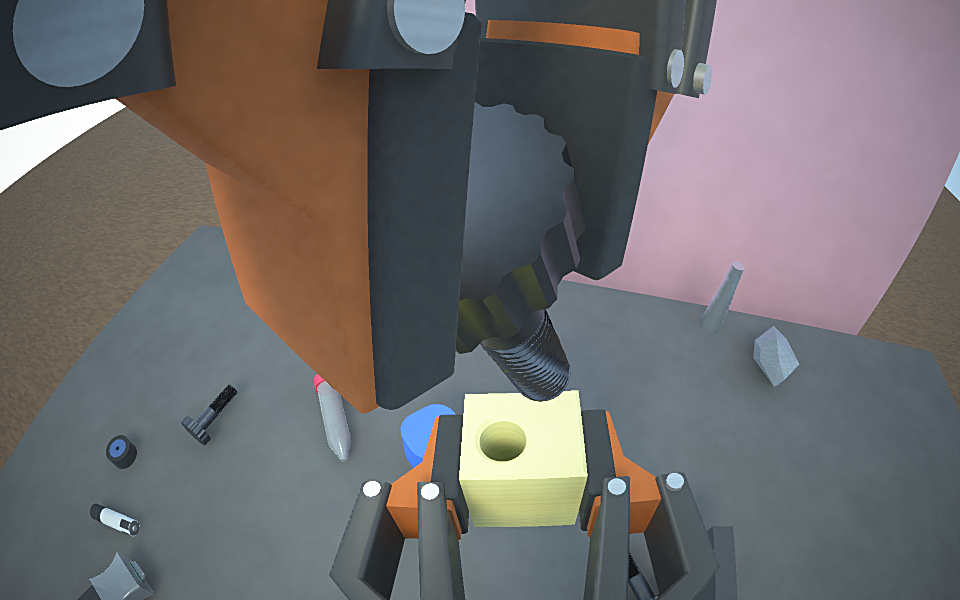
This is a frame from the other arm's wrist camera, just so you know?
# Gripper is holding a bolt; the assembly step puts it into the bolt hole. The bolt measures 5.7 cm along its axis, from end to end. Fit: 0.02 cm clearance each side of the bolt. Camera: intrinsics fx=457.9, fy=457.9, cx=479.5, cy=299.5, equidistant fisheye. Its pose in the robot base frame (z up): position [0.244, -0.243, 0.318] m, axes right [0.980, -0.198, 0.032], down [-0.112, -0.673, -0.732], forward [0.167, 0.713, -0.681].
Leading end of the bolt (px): (542, 375)
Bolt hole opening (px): (502, 438)
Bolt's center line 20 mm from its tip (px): (519, 337)
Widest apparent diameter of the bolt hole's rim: 48 px
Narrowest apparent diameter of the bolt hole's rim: 40 px
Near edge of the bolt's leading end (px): (546, 401)
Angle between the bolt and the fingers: 38°
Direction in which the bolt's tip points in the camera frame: [0.31, 0.46, 0.83]
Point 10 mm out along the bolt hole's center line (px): (500, 418)
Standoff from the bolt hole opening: 30.4 mm
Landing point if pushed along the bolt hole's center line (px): (540, 446)
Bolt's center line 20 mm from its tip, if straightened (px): (543, 304)
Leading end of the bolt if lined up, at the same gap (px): (495, 367)

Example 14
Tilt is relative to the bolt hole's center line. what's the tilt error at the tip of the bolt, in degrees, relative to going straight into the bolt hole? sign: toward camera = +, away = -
-18°

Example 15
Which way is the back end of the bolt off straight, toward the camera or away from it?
Toward the camera, by 18°.

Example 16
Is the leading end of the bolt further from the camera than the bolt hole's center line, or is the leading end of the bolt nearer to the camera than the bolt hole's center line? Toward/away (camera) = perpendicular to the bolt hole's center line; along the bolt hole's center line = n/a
Nearer

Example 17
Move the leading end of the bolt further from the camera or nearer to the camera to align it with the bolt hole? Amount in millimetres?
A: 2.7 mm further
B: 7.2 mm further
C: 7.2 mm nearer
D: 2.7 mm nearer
A

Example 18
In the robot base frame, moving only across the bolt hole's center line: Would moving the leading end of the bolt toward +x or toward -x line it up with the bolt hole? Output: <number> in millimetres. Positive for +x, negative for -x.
-8.9

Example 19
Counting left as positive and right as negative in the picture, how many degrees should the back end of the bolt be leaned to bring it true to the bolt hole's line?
-13°

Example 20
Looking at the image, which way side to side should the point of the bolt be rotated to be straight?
Left

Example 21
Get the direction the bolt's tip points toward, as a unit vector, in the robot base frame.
[0.39, 0.22, -0.89]

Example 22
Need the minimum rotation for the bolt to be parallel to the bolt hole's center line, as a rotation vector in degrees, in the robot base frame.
[-14, 17, -2]
